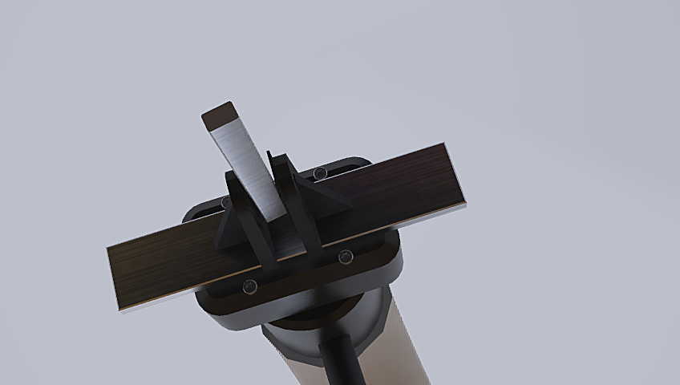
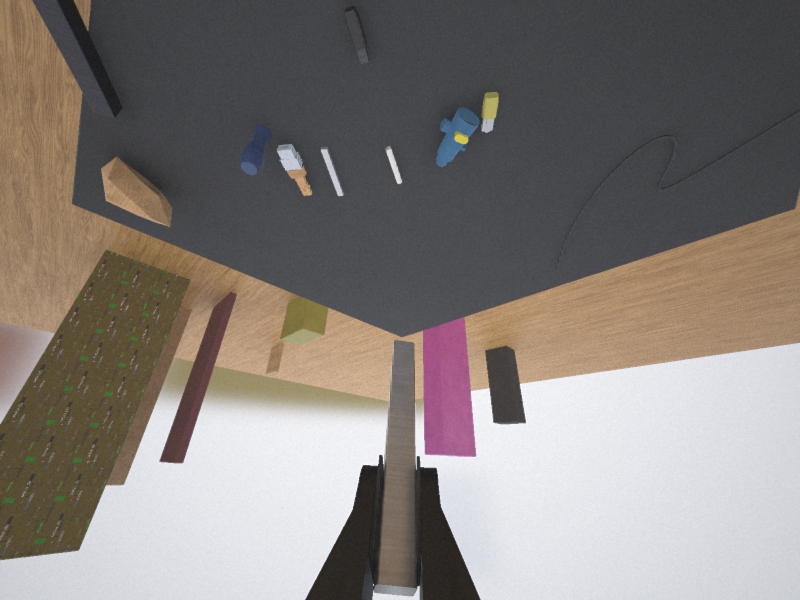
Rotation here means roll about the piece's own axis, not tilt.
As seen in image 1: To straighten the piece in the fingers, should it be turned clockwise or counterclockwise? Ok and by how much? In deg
clockwise, 9.6°
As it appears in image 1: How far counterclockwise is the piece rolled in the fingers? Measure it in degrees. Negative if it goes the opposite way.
9.6
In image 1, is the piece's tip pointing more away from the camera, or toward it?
toward
